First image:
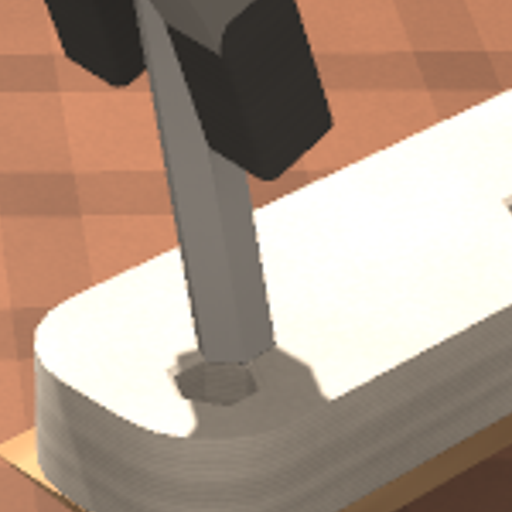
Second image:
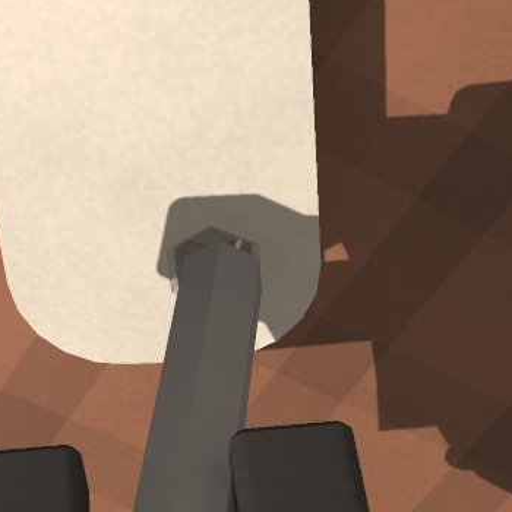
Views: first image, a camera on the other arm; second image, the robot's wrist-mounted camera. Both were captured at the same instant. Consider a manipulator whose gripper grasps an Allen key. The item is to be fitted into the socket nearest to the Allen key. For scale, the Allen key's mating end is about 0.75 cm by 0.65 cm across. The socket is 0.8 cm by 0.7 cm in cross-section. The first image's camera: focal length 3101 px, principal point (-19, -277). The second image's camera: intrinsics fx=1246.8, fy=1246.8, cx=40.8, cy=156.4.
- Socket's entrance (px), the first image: (215, 378)
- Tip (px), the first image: (236, 347)
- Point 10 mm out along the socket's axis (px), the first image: (216, 280)
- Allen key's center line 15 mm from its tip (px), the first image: (210, 198)
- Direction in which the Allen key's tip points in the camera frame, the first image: [0.18, 0.94, 0.29]
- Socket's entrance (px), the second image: (214, 269)
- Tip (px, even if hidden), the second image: (223, 270)
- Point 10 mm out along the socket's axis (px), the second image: (216, 337)
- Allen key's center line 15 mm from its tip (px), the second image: (203, 393)
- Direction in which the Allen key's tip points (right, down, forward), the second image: [0.22, -0.58, 0.79]
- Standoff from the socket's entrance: 2.8 mm
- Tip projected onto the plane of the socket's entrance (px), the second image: (223, 252)
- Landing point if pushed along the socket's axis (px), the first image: (236, 375)
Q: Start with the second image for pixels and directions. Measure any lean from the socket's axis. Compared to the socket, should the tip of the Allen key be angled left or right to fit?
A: Left.
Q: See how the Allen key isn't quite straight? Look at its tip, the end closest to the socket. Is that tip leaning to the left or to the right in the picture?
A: Right
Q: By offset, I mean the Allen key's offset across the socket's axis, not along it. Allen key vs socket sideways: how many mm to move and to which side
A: 0.8 mm, left
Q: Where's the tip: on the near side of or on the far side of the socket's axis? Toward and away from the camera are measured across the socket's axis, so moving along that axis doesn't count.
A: Near side
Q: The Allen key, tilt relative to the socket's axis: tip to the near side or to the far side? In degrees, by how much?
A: 5 deg to the near side
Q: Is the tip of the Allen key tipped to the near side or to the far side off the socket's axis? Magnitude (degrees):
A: 5 deg to the near side
